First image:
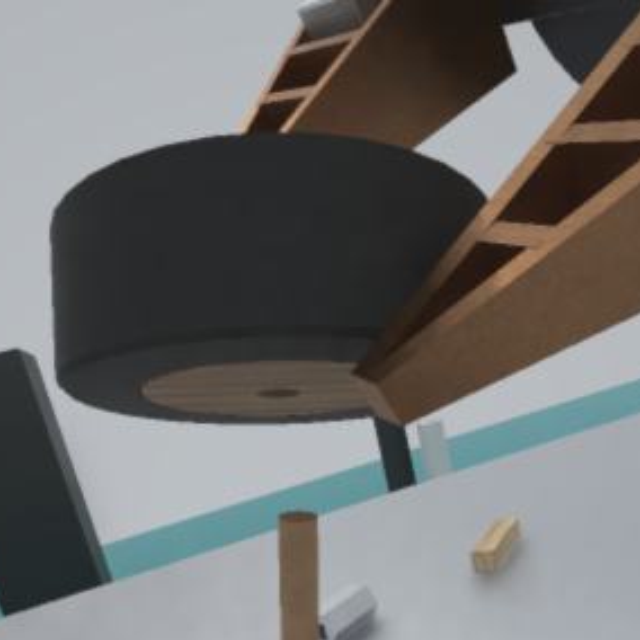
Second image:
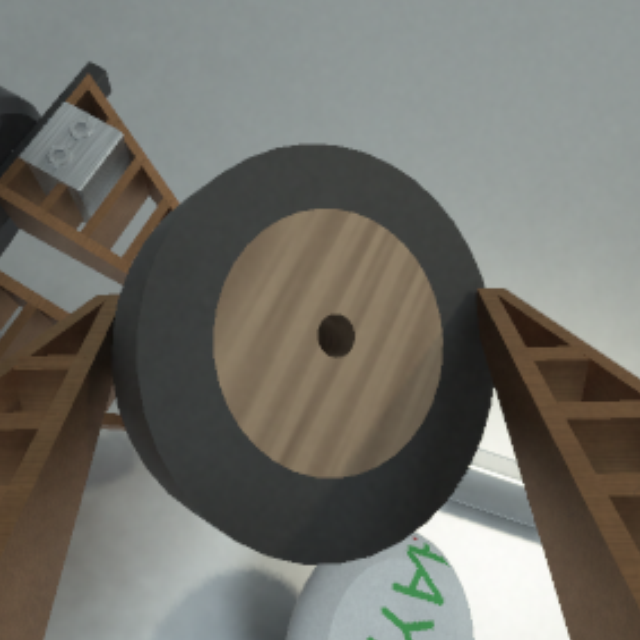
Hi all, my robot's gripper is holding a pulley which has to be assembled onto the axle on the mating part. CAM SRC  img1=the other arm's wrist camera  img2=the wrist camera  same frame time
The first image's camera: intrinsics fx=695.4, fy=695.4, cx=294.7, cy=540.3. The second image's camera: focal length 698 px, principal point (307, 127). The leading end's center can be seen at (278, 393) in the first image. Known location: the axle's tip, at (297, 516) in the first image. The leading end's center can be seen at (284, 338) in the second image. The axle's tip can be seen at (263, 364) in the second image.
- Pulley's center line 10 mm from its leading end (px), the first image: (276, 313)
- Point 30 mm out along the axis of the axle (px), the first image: (294, 274)
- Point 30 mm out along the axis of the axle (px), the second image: (285, 332)
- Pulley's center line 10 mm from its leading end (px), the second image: (312, 337)
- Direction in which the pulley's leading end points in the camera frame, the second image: [-0.42, 0.28, 0.86]
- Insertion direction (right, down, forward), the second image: [-0.16, 0.44, 0.88]
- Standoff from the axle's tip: 16 mm
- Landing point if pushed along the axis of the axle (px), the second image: (272, 354)
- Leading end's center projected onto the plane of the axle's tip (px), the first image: (281, 515)
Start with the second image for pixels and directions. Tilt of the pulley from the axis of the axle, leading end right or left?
Left
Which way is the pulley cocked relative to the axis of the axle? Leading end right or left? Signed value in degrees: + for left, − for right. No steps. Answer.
16
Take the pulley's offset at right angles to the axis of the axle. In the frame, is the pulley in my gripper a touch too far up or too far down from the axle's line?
up
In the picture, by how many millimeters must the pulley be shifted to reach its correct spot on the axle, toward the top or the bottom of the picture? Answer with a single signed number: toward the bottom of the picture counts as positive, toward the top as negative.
+2 mm
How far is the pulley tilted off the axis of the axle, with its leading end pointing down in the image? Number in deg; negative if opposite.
-8
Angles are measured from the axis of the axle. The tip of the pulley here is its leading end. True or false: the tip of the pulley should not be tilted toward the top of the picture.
True
